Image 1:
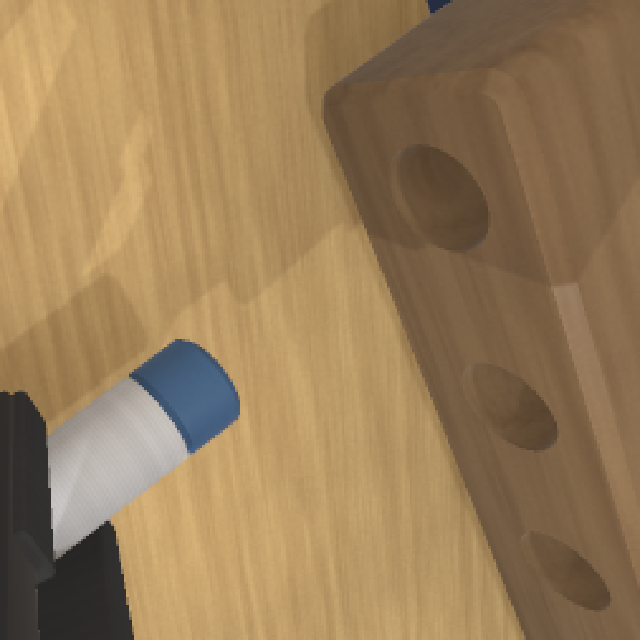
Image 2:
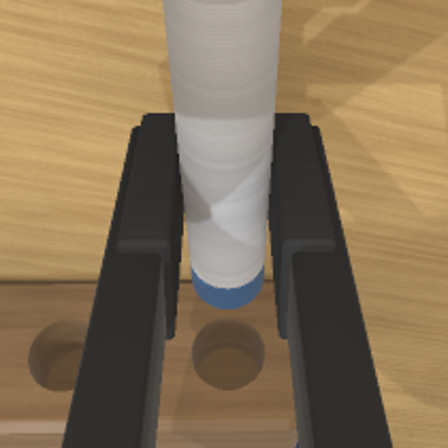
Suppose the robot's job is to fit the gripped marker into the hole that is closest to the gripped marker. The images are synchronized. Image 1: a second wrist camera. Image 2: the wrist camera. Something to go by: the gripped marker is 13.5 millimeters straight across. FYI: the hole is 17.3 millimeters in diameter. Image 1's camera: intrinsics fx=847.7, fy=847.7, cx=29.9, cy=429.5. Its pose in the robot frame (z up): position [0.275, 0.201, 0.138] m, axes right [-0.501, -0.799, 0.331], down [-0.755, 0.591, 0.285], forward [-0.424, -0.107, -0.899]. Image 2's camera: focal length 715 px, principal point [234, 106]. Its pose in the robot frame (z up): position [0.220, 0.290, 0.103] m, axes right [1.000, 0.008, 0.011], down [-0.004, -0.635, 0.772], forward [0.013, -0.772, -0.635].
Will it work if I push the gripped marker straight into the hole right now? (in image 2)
Yes. It's lined up and straight, so slide it straight in.

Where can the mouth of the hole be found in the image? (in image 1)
[436, 199]

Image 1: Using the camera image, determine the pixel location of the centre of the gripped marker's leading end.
[211, 375]

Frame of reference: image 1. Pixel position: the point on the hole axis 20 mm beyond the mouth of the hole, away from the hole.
[327, 281]

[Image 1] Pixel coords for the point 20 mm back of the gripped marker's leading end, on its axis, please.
[93, 465]

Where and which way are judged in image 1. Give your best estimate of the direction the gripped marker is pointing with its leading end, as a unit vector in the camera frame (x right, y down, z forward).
[0.80, -0.60, 0.10]

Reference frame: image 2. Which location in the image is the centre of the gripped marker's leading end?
[228, 277]

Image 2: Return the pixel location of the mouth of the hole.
[228, 352]

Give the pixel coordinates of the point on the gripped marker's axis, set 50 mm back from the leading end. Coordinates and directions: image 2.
[224, 109]

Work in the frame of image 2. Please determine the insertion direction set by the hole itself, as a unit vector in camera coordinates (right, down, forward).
[-0.01, 0.64, 0.77]

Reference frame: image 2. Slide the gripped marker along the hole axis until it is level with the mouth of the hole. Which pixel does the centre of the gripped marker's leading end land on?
[227, 357]

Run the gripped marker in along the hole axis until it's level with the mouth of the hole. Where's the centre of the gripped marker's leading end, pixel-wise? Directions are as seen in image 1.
[443, 200]

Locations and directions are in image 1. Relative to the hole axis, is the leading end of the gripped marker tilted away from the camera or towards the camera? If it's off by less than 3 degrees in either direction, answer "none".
none
